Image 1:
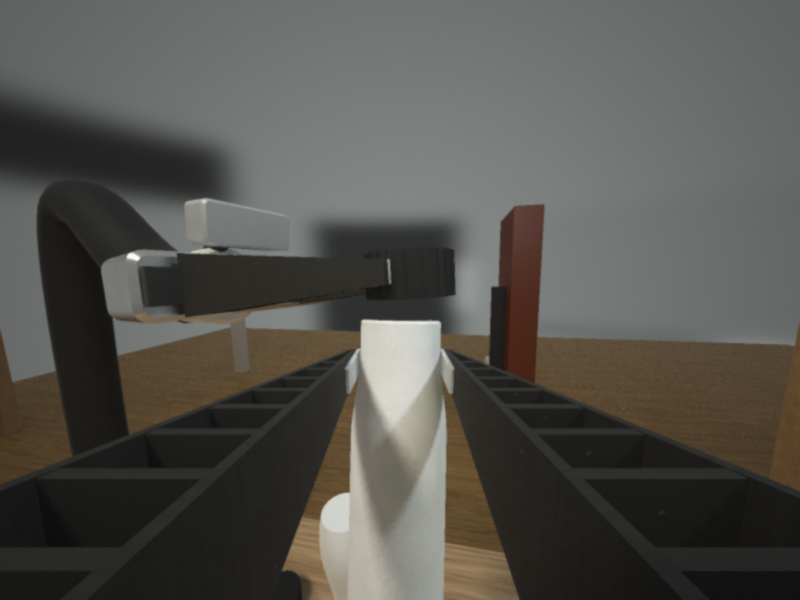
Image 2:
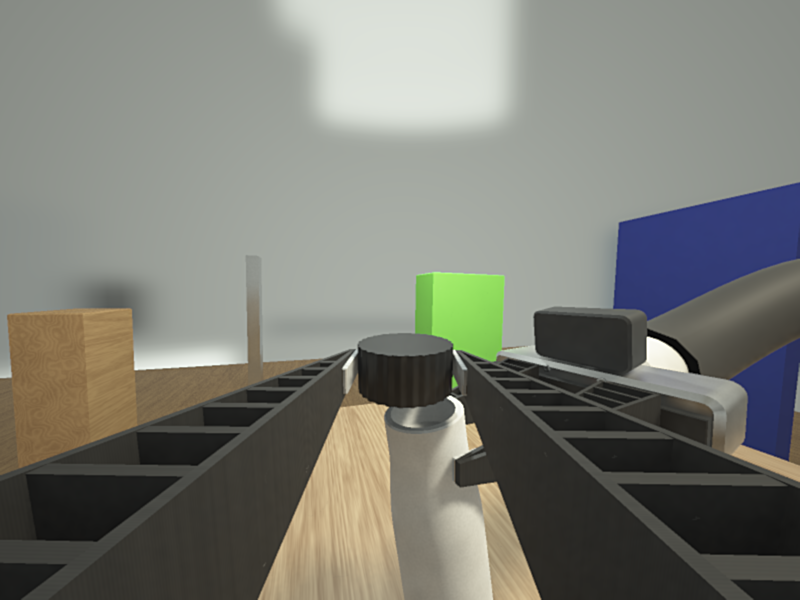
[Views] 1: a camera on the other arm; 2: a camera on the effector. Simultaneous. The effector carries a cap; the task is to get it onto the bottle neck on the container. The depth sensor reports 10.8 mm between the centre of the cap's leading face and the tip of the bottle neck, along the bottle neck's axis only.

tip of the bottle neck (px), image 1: (401, 320)
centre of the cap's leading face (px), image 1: (410, 296)
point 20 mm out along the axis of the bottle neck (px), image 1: (402, 274)
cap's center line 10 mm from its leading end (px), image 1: (409, 274)
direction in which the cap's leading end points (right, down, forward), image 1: [0.05, 0.99, 0.10]
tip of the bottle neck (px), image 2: (422, 409)
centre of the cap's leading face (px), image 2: (405, 386)
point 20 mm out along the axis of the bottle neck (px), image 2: (416, 364)
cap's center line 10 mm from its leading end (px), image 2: (405, 363)
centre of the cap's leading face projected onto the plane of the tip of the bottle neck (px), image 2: (408, 410)
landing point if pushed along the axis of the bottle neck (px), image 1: (410, 320)

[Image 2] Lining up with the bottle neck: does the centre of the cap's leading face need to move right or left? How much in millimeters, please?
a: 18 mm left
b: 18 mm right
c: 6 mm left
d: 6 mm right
d

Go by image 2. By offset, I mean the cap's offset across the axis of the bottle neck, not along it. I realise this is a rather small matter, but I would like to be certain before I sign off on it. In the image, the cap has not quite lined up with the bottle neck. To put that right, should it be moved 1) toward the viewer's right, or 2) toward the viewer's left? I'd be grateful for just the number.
1

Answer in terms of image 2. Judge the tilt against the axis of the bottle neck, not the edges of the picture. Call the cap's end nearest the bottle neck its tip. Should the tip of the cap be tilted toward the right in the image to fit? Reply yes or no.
yes

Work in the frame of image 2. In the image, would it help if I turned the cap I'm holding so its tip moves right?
Yes

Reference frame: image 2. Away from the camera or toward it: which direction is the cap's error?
Away from the camera.
